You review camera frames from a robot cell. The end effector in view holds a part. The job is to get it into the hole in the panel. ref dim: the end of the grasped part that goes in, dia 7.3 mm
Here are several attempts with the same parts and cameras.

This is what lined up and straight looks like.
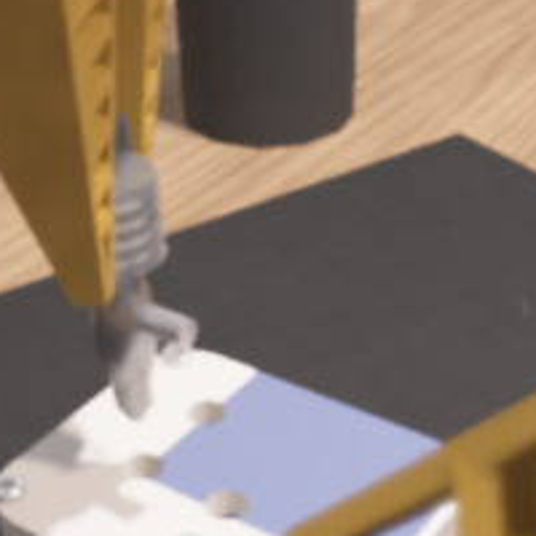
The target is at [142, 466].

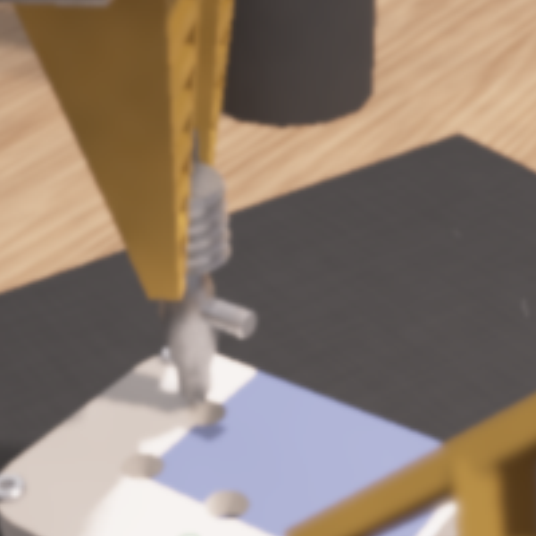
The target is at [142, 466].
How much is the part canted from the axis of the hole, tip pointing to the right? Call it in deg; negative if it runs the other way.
0
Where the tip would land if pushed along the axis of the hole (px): [196, 401]
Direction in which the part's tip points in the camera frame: [0.02, 0.76, 0.65]
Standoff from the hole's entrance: 0 mm

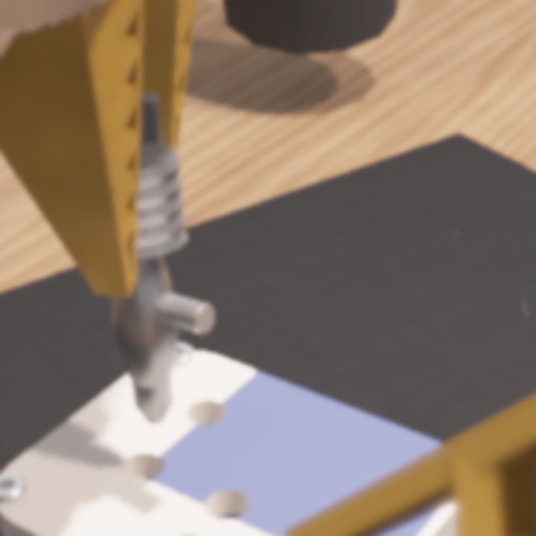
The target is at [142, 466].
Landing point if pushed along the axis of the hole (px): [162, 471]
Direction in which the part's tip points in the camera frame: [0.04, 0.86, 0.51]
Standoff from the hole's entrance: 12 mm
